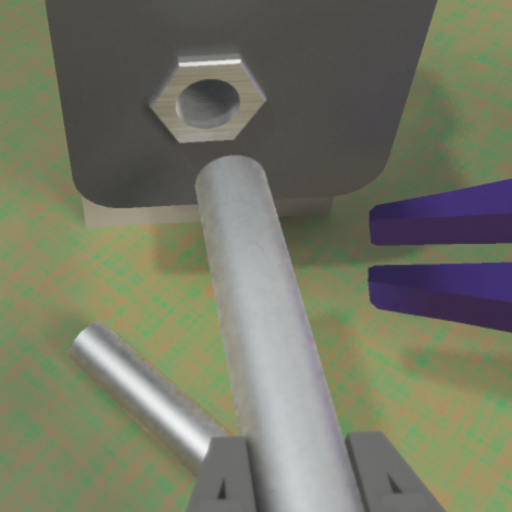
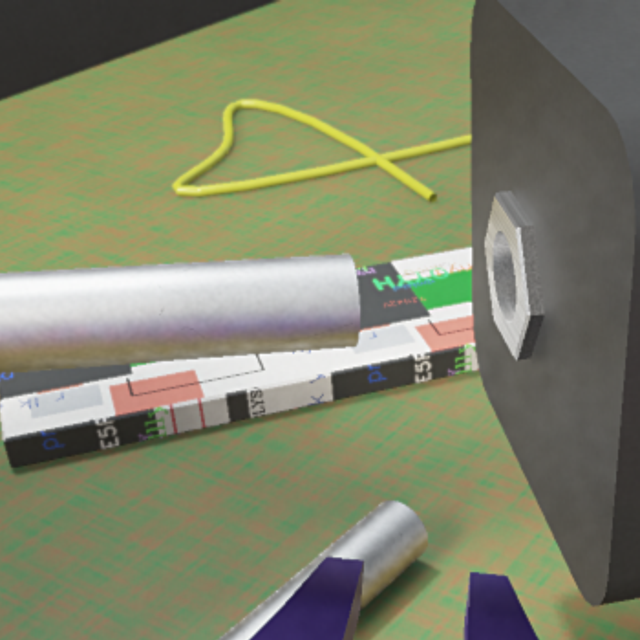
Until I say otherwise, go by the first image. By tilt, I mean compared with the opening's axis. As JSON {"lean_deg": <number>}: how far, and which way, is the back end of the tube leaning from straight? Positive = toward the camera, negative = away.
{"lean_deg": 4}
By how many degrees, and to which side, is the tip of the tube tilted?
2° to the left
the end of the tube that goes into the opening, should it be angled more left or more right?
right
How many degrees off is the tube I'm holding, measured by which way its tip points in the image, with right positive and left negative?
-2°
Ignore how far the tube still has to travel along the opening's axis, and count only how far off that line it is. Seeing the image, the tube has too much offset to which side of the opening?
The right
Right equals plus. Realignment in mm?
-1.5 mm
